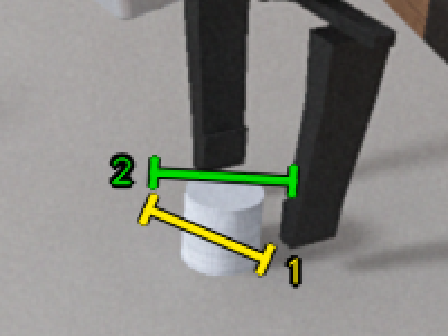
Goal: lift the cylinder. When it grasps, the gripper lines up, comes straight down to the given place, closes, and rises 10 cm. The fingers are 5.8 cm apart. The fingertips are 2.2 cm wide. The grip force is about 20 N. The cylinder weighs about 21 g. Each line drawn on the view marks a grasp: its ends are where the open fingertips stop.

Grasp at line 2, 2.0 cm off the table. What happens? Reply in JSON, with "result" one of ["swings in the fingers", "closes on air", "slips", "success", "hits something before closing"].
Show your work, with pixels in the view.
Open fingertips: (153, 172) and (292, 181)
Way in: clear.
Between the pads: nothing. They close 0.4 cm to the side of it.
Answer: {"result": "closes on air"}
